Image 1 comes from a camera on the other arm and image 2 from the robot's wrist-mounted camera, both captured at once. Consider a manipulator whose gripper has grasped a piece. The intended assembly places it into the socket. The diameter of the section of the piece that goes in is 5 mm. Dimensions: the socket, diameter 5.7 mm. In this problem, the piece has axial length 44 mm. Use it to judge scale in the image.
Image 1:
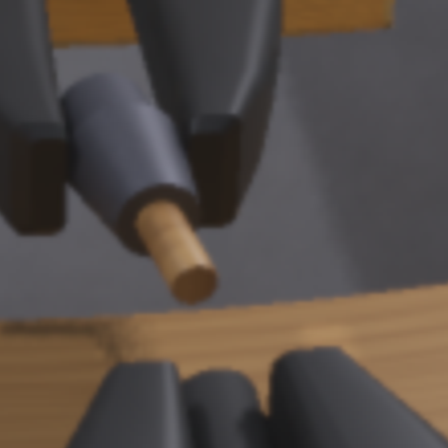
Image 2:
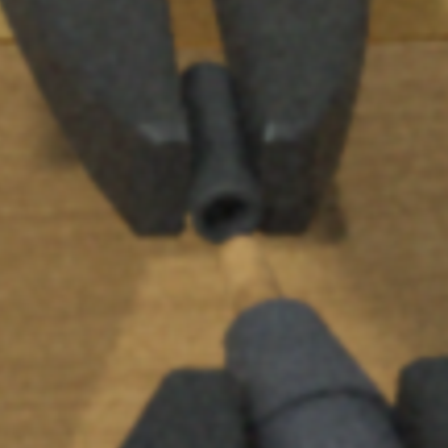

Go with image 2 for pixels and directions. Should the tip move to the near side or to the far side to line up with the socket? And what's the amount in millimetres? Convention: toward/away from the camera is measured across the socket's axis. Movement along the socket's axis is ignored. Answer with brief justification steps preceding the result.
Image 2: tip at (238,255), socket at (227,217)
Image 1: tip at (195,285), socket at (212,399)
Let g be the gap along the axis, d the offset away from image 2's camera, and s the offset to the right in image 2
s ≈ 0.5 mm
In image 2 it looks 4.3 mm out along the axis: 0.51 g + 0.86 d = 4.3
In image 1 it looks 12.1 mm out along the axis: 0.63 g - 0.71 d + 0.33 s = 12.1
Solving: g = 14.7 mm, d = -3.7 mm
Final answer: far side, 3.7 mm
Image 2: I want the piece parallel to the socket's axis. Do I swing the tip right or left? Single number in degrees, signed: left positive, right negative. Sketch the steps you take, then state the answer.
Tip at (238,255)
30 mm back along its center line: (314,436)
If it were straight, that would be at (270,431)
The difference has a component of 43.4 px right
At about 11.94 px/mm, that's 43.4 / 11.94 = 3.6 mm
Its tail end leans asin(3.6 / 30) = 7° that way, so its tip points left
Final answer: -7
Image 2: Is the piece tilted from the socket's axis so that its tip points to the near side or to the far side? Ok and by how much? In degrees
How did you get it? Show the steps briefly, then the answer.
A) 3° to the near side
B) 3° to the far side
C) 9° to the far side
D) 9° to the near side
Tip at (238,255)
30 mm back along its center line: (314,436)
If it were straight, that would be at (270,431)
The difference has a component of 15.4 px to the far side
At about 8.46 px/mm, that's 15.4 / 8.46 = 1.8 mm
Its tail end leans asin(1.8 / 30) = 3° that way, so its tip points to the near side
Final answer: A
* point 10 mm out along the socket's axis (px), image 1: (197,341)
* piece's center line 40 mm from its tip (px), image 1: (108,130)
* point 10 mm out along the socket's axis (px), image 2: (235,262)
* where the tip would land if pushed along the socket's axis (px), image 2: (226,188)
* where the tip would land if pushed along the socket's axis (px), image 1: (217,367)
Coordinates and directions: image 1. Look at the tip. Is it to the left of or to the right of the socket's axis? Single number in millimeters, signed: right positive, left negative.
1.2
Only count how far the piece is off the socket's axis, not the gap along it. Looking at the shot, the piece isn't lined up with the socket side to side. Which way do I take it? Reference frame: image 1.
Left
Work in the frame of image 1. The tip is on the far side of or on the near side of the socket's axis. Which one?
near side
